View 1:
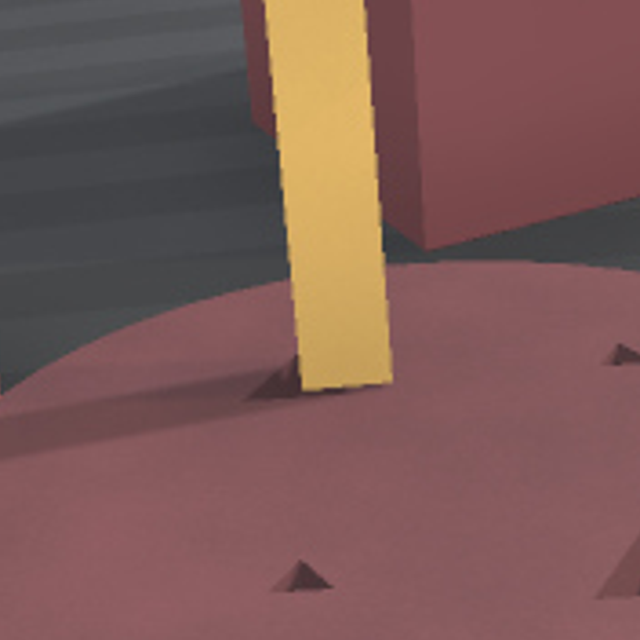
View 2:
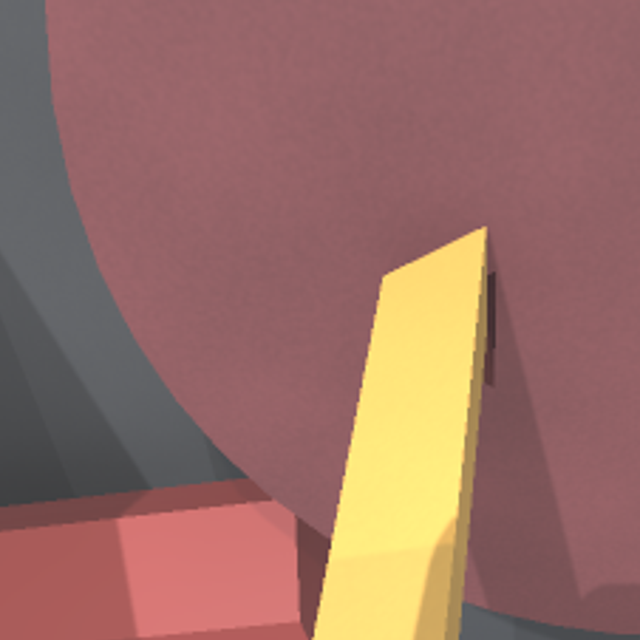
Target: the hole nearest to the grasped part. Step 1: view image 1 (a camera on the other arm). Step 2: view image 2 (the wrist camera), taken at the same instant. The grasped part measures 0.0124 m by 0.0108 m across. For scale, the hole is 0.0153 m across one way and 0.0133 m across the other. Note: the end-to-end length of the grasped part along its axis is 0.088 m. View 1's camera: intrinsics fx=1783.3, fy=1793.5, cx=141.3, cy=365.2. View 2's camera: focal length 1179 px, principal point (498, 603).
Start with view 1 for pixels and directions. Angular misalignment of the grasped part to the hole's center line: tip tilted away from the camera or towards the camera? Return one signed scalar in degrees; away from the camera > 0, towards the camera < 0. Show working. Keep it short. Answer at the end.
If it were straight, the grasped part would be seen about 63° from end-on
It's seen about 65° from end-on
Its tail end leans 65 - 63 = 2° away from the camera, so its tip points towards the camera
Final answer: -2
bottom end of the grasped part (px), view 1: (346, 375)
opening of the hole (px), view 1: (296, 382)
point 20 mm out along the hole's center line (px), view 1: (284, 251)
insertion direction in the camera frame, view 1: [0.12, 0.89, 0.45]
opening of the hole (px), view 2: (454, 331)
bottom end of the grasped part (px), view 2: (452, 278)
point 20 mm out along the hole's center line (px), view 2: (448, 456)
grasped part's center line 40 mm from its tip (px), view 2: (415, 563)
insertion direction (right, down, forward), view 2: [0.00, -0.76, 0.65]
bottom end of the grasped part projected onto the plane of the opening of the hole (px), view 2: (452, 275)
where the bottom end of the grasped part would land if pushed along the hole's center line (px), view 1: (346, 378)
